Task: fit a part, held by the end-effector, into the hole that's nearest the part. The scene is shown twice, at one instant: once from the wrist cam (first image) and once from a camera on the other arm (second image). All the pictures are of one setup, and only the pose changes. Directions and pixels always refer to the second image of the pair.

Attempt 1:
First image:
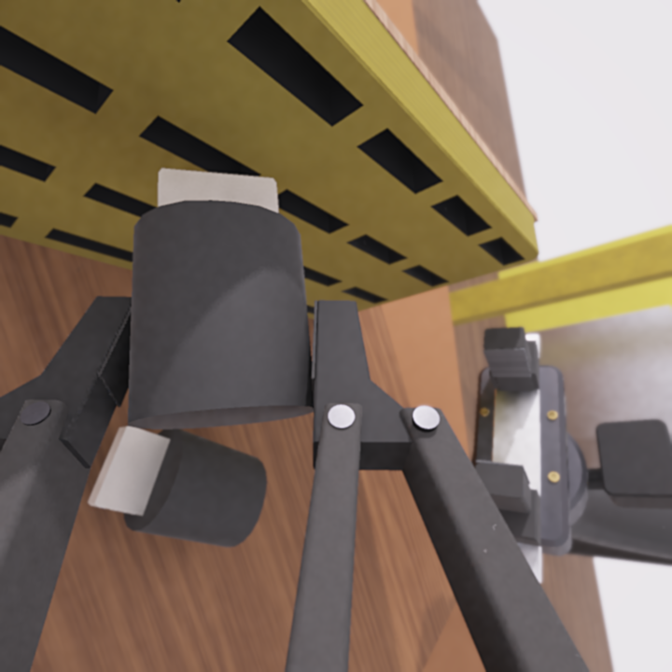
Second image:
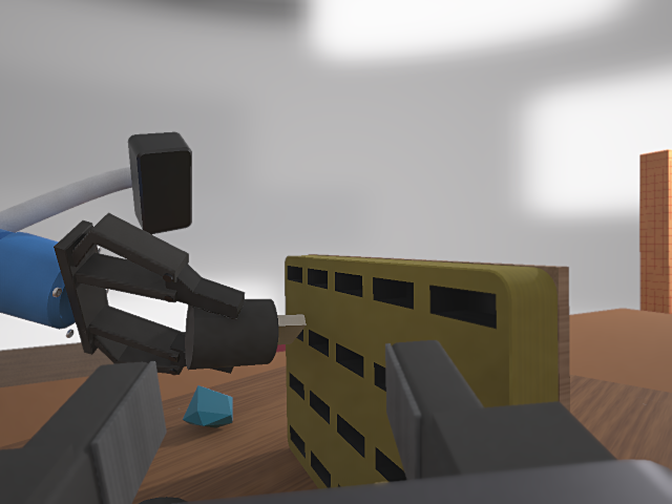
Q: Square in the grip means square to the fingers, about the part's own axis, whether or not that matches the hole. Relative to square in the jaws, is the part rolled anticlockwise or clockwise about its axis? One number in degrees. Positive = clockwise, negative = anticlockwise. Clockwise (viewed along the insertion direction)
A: 14.1
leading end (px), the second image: (297, 329)
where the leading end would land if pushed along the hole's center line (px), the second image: (317, 327)

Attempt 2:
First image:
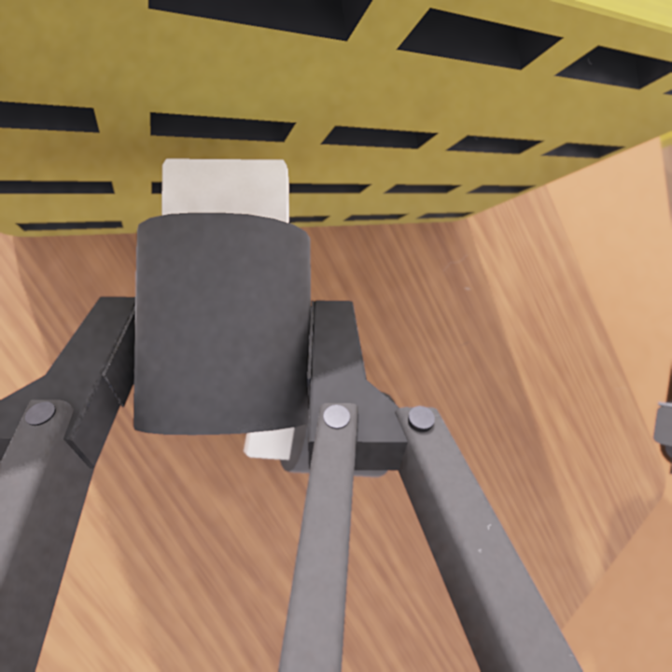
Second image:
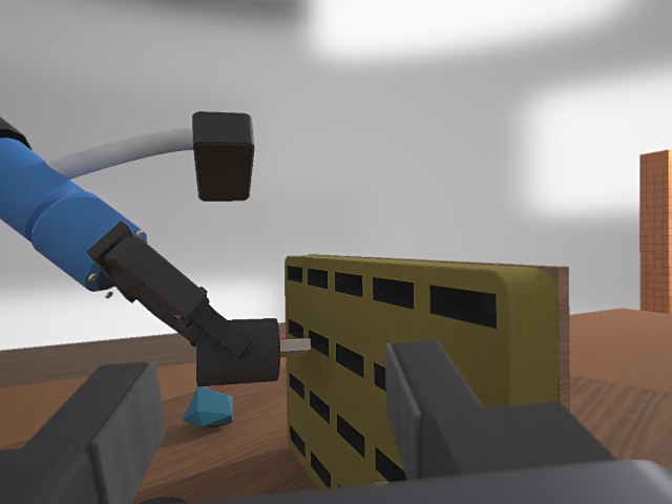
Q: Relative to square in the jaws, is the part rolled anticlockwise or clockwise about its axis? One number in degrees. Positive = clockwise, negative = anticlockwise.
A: 0.7
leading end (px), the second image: (306, 347)
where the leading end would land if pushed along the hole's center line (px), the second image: (318, 346)

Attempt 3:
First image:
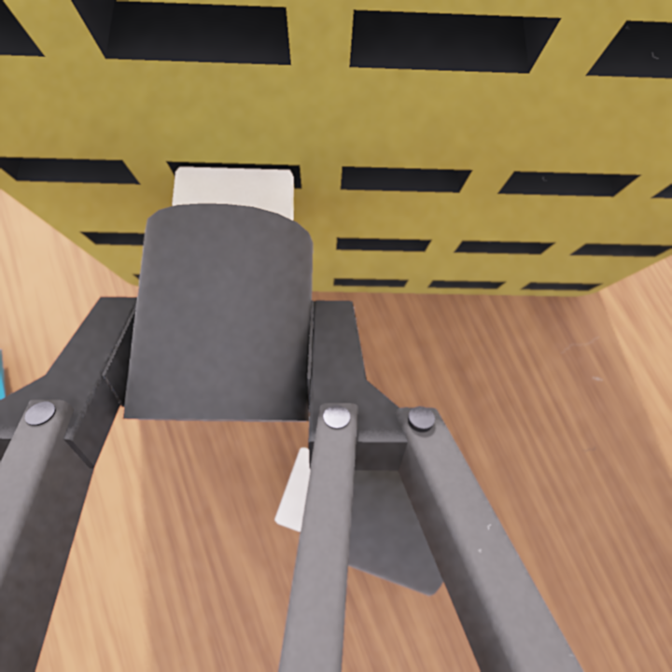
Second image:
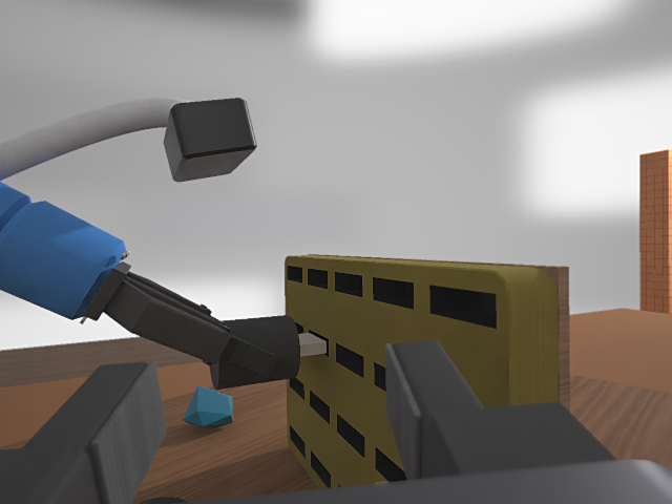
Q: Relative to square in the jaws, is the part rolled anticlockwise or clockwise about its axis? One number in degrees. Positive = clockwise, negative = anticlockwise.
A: 0.0
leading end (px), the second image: (317, 342)
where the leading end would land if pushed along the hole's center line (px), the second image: (318, 342)

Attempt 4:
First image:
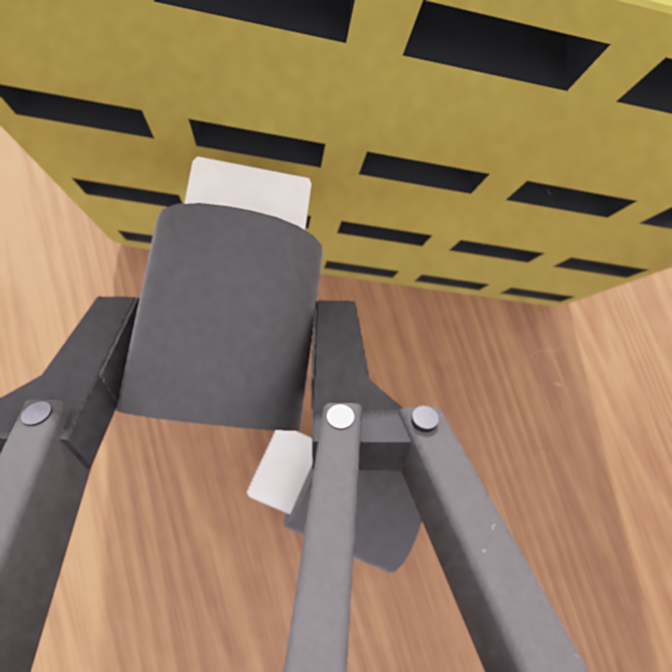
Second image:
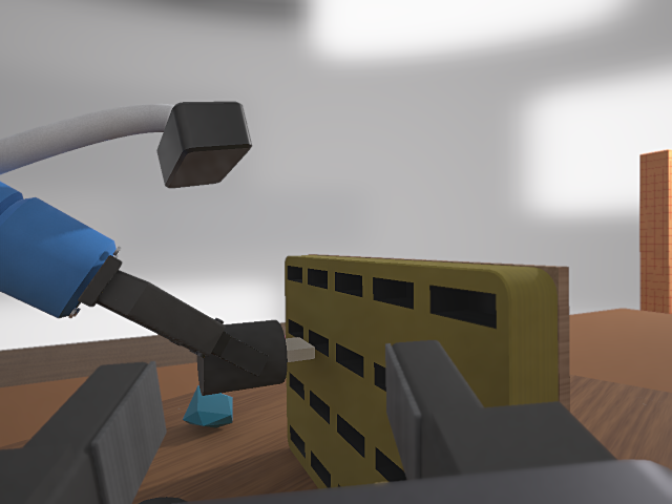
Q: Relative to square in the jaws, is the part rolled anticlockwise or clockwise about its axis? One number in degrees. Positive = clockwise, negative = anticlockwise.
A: 7.4
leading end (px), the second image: (307, 347)
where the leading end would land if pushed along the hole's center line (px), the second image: (317, 345)
